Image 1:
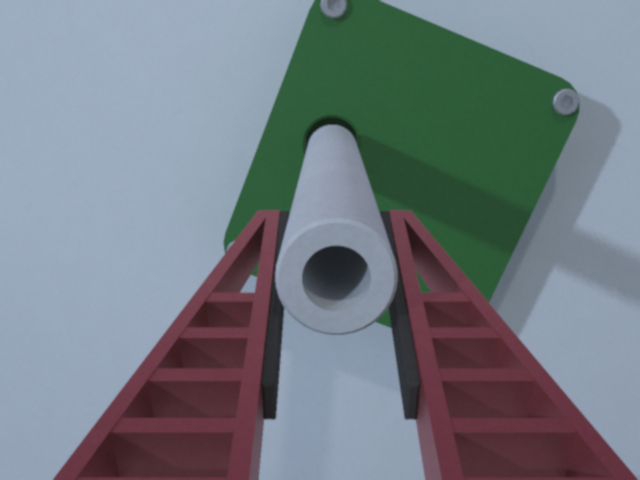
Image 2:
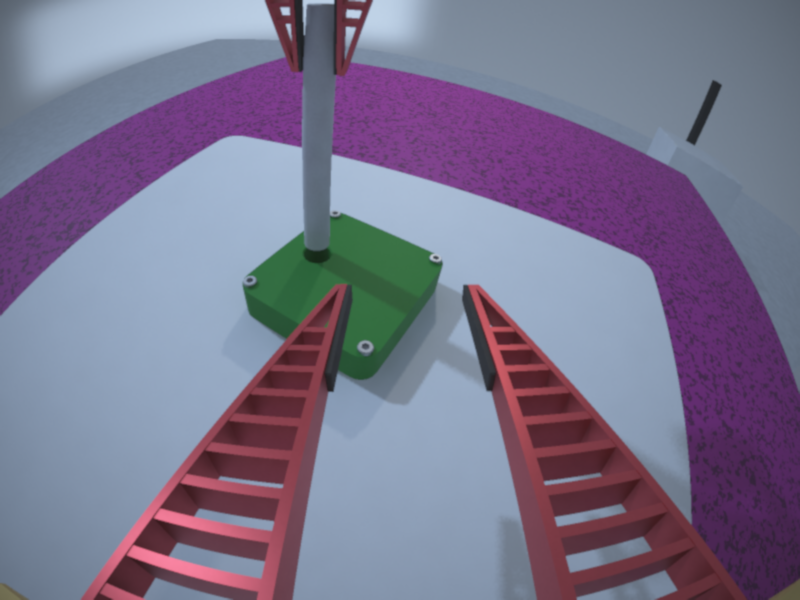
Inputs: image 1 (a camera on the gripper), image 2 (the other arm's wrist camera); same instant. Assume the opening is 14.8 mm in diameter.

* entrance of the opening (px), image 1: (331, 144)
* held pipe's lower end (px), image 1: (332, 149)
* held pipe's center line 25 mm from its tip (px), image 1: (332, 162)
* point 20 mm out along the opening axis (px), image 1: (333, 153)
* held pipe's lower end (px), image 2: (317, 242)
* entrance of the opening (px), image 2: (317, 253)
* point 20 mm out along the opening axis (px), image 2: (317, 222)
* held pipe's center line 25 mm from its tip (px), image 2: (316, 201)
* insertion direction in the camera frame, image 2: [-0.14, 0.68, 0.72]
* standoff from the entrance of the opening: 7.6 mm
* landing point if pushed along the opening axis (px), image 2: (317, 253)
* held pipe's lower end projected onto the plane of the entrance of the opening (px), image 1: (331, 146)
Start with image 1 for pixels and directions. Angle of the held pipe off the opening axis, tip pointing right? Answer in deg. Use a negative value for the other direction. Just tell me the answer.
1
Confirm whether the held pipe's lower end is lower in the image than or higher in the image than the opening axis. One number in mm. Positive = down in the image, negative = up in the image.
0.5
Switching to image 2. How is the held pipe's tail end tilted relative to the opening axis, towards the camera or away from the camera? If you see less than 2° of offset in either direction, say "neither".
neither
